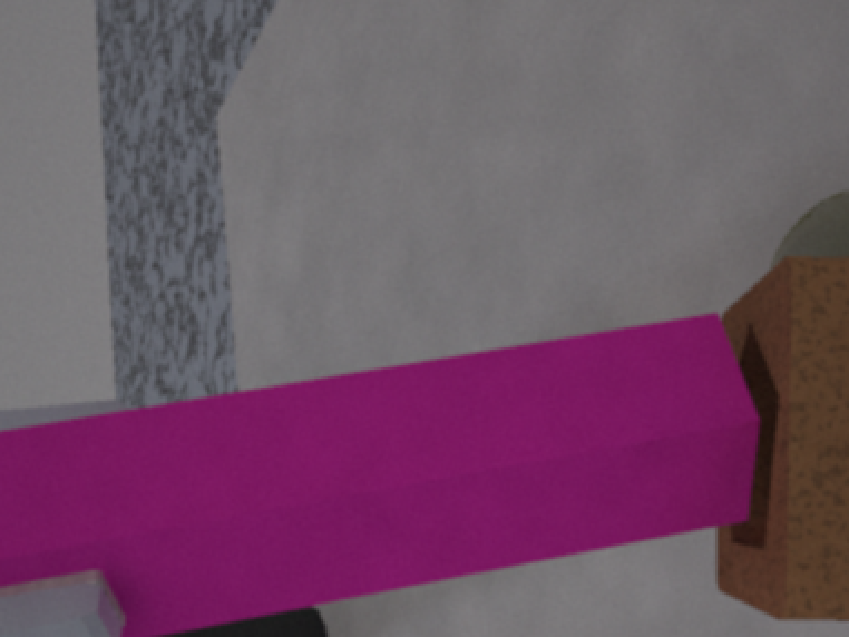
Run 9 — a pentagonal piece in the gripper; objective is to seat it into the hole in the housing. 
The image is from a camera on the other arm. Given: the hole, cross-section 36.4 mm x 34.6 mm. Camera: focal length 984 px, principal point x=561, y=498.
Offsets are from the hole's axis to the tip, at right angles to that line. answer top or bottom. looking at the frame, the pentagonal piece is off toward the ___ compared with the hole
top
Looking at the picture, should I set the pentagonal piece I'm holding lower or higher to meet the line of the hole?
lower
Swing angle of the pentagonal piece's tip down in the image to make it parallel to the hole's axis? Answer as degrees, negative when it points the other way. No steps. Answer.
11.0
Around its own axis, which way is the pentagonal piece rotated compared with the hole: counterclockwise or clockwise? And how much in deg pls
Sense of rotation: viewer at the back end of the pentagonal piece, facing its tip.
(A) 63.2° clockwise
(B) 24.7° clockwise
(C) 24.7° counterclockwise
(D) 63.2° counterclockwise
B
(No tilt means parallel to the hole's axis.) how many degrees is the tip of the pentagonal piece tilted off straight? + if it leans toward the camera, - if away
-6.4°
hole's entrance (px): x=748, y=446
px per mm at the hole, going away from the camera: 1.5
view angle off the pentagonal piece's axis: 72.3°
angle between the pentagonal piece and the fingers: 0.0°
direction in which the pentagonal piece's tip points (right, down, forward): [0.97, -0.18, 0.14]
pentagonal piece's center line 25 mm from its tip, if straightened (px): x=560, y=414
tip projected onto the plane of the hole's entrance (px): x=748, y=417
